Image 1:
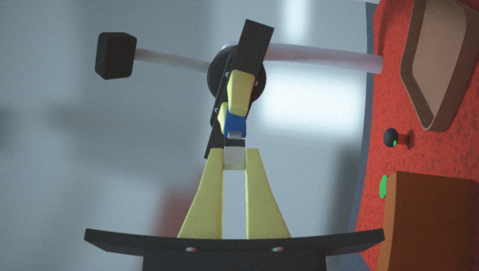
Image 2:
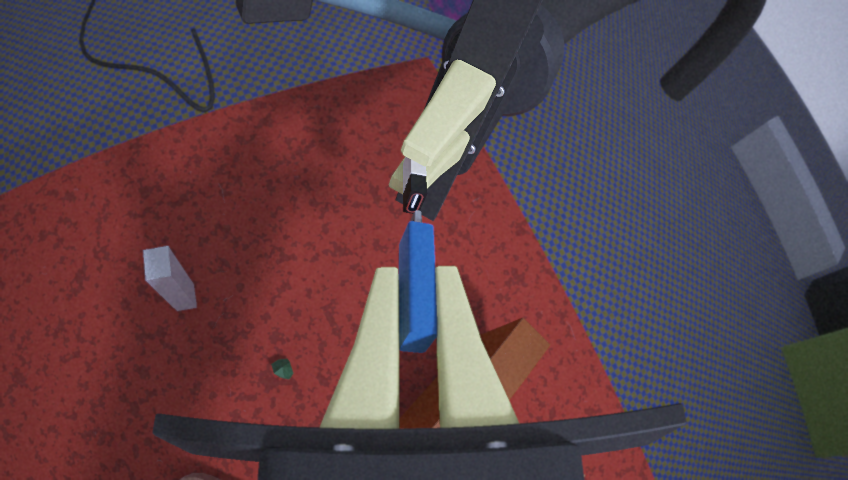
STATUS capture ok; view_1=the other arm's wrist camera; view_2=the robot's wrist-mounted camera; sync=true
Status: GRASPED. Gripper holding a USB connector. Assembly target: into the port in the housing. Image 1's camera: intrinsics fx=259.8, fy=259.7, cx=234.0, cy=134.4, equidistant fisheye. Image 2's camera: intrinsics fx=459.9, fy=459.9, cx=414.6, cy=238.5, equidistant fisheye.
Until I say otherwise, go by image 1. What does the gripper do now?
It's lined up and straight, so slide it straight in.

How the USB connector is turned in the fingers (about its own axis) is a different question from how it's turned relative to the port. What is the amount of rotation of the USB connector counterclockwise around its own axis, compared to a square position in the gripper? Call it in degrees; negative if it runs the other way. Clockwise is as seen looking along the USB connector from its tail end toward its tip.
-16
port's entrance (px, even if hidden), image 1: [235, 143]
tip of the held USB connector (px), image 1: [234, 137]
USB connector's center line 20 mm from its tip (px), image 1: [235, 123]
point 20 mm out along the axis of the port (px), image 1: [235, 128]
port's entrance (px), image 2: [414, 202]
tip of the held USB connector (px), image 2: [415, 217]
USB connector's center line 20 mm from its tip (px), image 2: [416, 269]
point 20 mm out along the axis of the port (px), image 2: [415, 251]
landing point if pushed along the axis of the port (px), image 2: [414, 202]
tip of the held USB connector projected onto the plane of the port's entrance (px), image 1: [234, 143]
